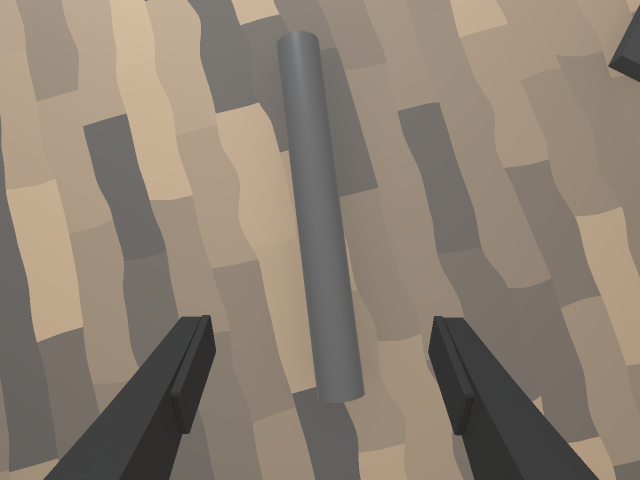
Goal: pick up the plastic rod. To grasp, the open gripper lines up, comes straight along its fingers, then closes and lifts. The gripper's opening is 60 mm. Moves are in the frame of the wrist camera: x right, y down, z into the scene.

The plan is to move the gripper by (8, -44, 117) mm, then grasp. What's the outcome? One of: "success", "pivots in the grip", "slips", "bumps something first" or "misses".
success

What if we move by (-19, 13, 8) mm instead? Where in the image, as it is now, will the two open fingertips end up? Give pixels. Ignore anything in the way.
(157, 371) and (358, 372)

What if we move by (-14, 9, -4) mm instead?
(157, 368) and (381, 369)

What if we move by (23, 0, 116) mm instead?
(308, 285) and (414, 285)
